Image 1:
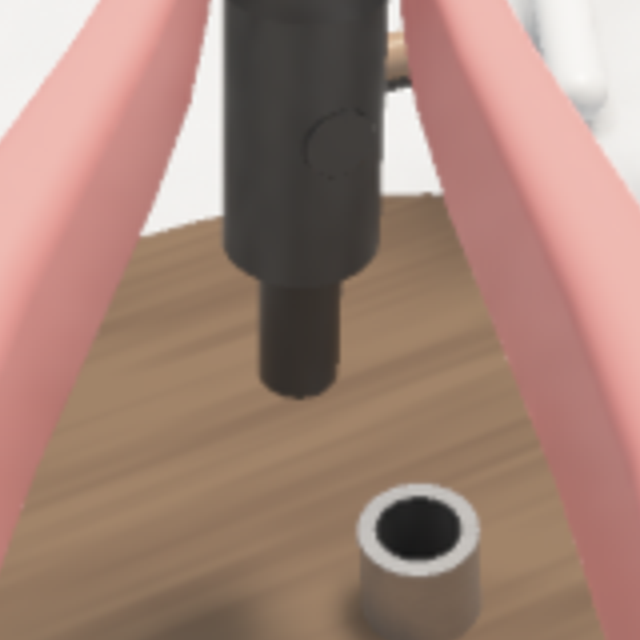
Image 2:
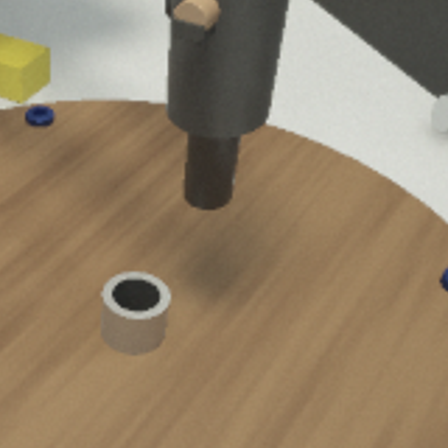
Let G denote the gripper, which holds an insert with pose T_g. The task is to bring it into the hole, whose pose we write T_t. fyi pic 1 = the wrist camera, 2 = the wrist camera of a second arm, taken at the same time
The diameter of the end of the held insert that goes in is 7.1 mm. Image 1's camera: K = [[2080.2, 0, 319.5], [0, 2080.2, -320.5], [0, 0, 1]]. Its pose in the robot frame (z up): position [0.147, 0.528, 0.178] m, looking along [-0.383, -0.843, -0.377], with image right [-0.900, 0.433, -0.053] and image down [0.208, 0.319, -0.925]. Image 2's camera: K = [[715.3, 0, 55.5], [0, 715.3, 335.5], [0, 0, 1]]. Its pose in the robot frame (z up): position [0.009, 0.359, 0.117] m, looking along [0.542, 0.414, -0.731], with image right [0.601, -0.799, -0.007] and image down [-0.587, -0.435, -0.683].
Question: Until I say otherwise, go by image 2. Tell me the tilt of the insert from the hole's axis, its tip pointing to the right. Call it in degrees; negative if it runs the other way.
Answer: 3
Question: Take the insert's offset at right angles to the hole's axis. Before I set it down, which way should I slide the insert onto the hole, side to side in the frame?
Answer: Left
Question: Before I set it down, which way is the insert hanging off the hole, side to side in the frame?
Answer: Right
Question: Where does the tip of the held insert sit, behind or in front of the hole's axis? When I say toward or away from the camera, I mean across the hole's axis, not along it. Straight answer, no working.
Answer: Behind
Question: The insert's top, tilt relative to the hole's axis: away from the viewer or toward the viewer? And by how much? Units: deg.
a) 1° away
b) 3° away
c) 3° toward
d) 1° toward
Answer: c
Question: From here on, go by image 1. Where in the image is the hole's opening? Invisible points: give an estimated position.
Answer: (418, 528)
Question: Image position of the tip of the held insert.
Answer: (297, 372)
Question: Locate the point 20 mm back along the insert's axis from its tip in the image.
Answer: (301, 180)
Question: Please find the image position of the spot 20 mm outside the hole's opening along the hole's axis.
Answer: (410, 349)
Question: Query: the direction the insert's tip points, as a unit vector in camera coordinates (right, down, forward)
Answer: [-0.02, 0.93, 0.37]
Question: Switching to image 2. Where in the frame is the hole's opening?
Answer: (136, 294)
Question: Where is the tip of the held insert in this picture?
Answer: (207, 195)
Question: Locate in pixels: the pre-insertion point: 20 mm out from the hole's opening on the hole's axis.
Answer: (147, 191)
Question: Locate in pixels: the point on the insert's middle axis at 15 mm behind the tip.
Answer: (217, 103)
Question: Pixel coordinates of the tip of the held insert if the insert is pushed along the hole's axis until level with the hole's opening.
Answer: (192, 280)
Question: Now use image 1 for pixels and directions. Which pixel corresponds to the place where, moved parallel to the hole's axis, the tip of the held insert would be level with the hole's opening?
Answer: (308, 521)
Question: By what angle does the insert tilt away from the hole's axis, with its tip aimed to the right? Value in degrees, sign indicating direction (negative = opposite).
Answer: -4
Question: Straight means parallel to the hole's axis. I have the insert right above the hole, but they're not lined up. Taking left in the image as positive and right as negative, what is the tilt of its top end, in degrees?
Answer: -4°
